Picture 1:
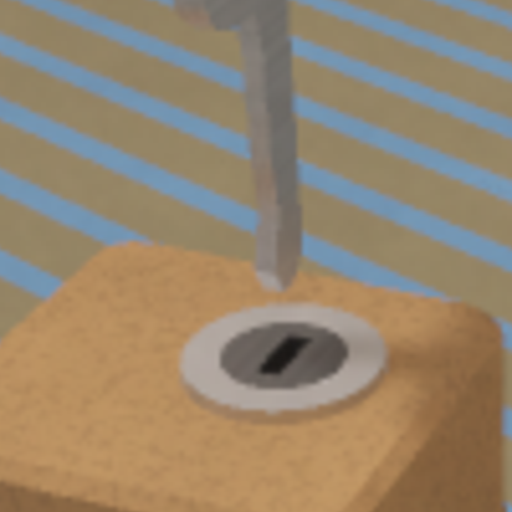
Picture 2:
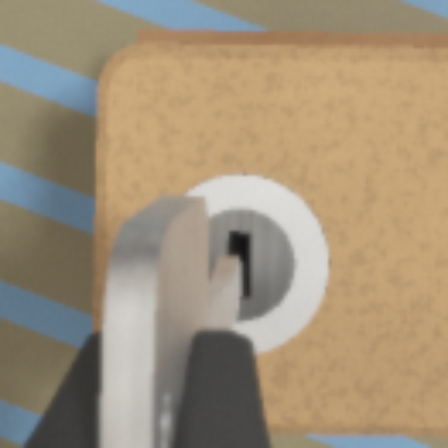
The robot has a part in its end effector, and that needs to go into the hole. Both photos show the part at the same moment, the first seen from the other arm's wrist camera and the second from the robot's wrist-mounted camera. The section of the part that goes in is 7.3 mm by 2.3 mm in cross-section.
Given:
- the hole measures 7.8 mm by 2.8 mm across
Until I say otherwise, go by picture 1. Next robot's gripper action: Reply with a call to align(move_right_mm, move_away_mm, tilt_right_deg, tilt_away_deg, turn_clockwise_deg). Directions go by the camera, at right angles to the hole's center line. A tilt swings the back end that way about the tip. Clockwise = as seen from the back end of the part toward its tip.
align(0.0, 0.0, 0, 0, 0)
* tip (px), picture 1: x=279, y=285
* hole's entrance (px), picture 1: x=283, y=355
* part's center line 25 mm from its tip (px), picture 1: x=263, y=61
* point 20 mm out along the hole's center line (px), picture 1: x=272, y=184
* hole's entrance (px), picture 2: x=239, y=264
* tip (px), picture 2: x=231, y=278
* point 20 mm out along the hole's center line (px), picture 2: x=217, y=298
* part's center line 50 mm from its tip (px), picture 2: x=151, y=407
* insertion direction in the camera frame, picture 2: [0.00, 0.04, 1.00]
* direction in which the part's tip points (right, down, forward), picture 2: [-0.01, 0.04, 1.00]
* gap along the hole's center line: 8 mm
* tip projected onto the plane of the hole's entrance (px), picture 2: x=239, y=264
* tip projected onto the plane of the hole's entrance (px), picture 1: x=283, y=355
